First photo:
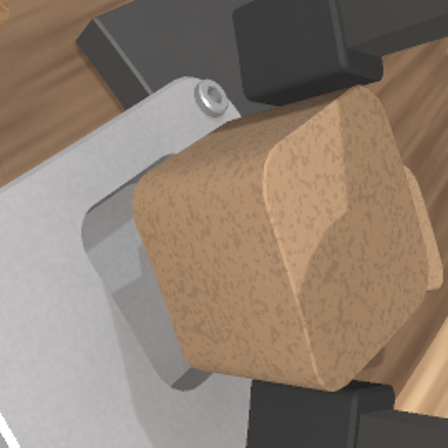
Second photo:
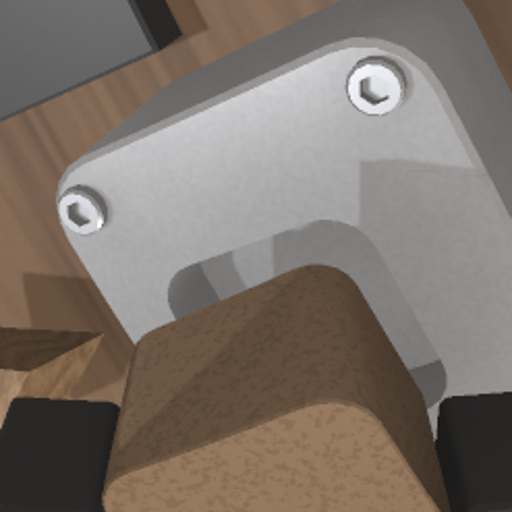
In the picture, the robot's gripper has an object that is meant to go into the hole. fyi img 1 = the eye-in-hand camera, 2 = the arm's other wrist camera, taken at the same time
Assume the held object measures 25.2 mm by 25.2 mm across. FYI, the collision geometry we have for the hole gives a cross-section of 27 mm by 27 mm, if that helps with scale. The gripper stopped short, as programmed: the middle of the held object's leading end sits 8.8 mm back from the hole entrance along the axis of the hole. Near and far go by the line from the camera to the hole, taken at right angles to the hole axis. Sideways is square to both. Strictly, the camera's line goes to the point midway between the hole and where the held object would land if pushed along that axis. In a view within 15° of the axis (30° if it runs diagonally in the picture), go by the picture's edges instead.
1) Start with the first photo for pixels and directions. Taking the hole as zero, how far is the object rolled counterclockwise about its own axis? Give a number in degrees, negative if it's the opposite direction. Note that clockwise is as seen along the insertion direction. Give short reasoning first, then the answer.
Across its leading end, its midline runs from (187,146) to (254,333)
Matched to the hole, that would run from (185,147) to (256,331)
So it's rolled about 2° clockwise
So: -2
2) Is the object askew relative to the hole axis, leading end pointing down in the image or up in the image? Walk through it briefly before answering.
Leading end at (224,242)
20 mm back along its center line: (344,233)
If it were straight, that would be at (333,175)
The difference has a component of 55.5 px down in the image
At about 9.77 px/mm, that's 55.5 / 9.77 = 5.7 mm
Its tail end leans asin(5.7 / 20) = 17° that way, so its leading end points up in the image
So: Up
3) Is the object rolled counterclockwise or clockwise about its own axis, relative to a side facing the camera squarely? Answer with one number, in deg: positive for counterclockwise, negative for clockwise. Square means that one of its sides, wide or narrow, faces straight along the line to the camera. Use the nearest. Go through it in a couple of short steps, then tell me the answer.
Across its leading end, its midline runs from (187,146) to (254,333)
Square to the camera, that would run from (214,138) to (228,345)
So it's rolled about 23° counterclockwise
So: +23
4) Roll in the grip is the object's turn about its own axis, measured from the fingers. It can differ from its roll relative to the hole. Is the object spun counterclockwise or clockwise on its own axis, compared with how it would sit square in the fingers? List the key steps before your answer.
Across its leading end, its midline runs from (187,146) to (254,333)
Square in the fingers, that would run from (219,139) to (224,346)
So it's rolled about 27° counterclockwise
So: Counterclockwise
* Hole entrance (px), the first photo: (184,265)
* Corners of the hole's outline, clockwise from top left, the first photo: (65,224), (182,141), (281,302), (175,408)
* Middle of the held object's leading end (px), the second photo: (281,387)
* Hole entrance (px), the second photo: (304,342)
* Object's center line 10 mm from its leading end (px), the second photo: (282,447)
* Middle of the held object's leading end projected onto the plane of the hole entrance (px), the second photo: (303,341)
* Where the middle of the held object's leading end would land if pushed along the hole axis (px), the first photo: (185,265)
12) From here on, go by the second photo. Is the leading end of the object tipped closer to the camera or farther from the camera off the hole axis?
Farther
